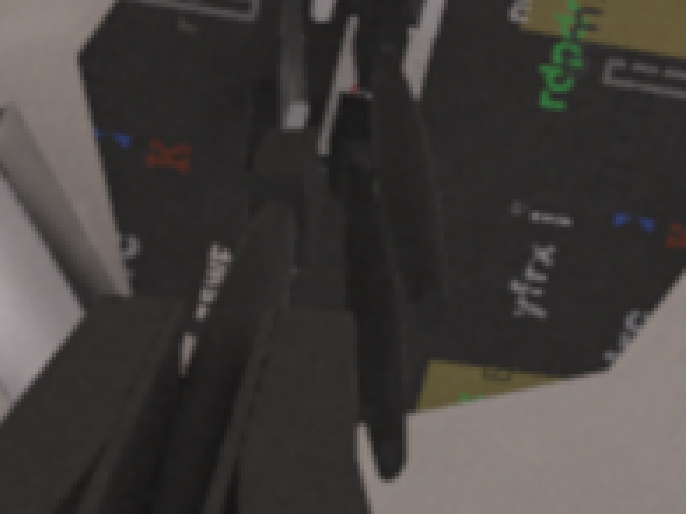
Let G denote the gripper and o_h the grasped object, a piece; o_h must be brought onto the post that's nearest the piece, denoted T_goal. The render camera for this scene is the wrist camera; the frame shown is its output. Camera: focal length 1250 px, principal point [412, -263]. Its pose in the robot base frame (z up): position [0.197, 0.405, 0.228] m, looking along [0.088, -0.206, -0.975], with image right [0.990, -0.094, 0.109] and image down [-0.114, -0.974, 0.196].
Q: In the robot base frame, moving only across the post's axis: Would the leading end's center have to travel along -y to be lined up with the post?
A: yes

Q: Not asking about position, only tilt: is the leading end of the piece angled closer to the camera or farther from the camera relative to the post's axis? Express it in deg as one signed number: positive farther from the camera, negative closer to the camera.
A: 10.4

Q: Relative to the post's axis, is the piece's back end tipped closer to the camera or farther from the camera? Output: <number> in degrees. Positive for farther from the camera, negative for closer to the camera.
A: -10.4

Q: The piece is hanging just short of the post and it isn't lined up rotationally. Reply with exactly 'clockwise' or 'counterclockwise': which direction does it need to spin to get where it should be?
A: clockwise

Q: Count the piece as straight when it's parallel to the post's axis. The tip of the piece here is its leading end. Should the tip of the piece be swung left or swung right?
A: It should be swung left.

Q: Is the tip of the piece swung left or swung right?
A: It's swung right.

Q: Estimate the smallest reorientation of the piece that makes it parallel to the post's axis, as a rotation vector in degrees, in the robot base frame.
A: [11, 7, 0]

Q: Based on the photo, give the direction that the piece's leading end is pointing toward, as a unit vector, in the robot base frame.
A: [0.11, -0.19, -0.98]

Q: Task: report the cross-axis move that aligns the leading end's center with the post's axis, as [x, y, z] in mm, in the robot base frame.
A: [-0.2, -1.5, 0.0]

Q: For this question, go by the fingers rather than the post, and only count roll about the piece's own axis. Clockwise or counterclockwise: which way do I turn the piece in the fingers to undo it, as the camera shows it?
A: clockwise

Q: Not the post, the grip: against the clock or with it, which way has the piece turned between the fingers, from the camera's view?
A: against
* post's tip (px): [294, 125]
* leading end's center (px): [296, 169]
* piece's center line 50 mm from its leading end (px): [238, 349]
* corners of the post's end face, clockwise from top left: [291, 101], [308, 104], [298, 149], [281, 146]
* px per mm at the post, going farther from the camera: 6.0
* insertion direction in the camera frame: [-0.11, -0.20, 0.97]
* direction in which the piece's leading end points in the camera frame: [0.03, -0.02, 1.00]
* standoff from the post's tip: 15.2 mm
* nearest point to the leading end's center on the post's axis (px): [296, 179]
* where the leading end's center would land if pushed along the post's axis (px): [294, 116]
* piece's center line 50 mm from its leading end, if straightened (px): [305, 429]
